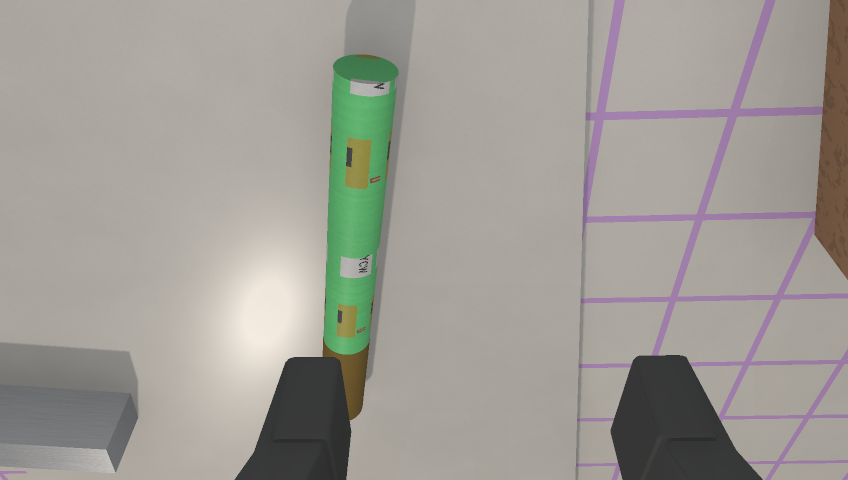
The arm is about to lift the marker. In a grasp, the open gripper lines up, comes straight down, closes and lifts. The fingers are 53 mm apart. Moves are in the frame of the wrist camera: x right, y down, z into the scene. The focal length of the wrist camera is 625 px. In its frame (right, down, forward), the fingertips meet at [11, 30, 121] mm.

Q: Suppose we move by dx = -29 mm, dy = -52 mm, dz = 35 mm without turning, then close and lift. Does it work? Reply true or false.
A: false

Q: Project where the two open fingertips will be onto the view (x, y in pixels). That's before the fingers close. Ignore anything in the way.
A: [246, 153] and [458, 151]

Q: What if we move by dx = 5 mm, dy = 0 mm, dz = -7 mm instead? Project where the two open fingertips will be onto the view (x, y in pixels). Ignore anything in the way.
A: [372, 406] and [661, 404]

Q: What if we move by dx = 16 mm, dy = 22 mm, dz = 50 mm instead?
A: [427, 432] and [621, 432]

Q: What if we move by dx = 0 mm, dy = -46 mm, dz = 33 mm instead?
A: [363, 179] and [578, 177]
